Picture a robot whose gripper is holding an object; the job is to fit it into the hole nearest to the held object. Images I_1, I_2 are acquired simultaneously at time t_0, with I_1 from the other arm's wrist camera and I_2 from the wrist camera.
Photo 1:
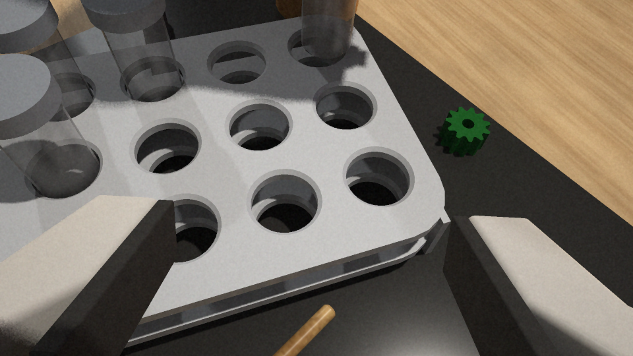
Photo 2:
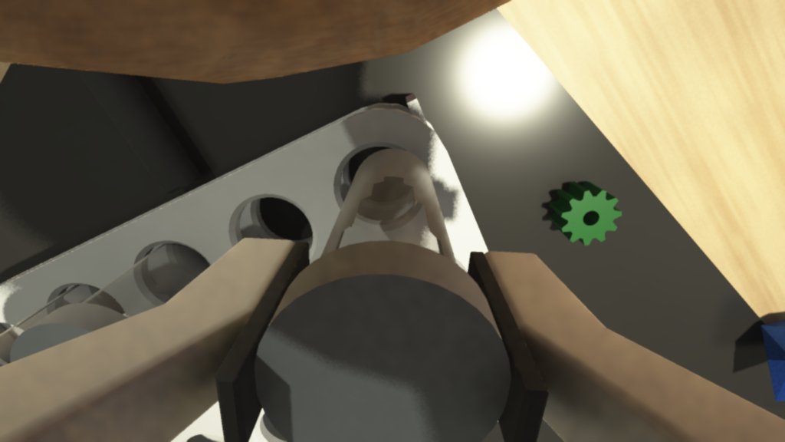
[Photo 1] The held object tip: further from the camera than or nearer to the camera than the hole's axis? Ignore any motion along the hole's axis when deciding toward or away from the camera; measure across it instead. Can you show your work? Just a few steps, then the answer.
Photo 1: tip at (326, 43), hole at (317, 46)
Photo 2: tip at (393, 186), hole at (379, 188)
Let g be the gap along the axis, d the offset away from photo 1's camera, and s the offset to the right in photo 1
s ≈ 3.9 mm
In photo 1 it looks 1.5 mm out along the axis: 0.75 g + 0.66 d - 0.01 s = 1.5
In photo 2 it looks -1.2 mm out along the axis: 0.28 g - 0.93 d - 0.22 s = -1.2
Solving: g = 1.4 mm, d = 0.8 mm
=> Further

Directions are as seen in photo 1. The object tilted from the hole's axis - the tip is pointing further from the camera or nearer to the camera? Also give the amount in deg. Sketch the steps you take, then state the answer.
If it were straight, the object would be seen about 49° from end-on
It's seen about 49° from end-on
Its rear end leans 49 - 49 = 0°
=> 0°

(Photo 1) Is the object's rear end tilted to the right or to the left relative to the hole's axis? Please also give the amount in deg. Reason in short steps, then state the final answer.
Tip at (326, 43)
20 mm back along its center line: (328, 5)
If it were straight, that would be at (328, 5)
The difference has a component of 0.0 px to the right
At about 2.39 px/mm, that's 0.0 / 2.39 = 0.0 mm
Its rear end leans asin(0.0 / 20) = 0° that way
=> 0°
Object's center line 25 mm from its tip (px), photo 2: (391, 216)
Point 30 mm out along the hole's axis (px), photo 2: (373, 226)
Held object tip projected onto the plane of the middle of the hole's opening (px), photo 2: (393, 185)
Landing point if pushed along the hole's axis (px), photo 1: (325, 45)
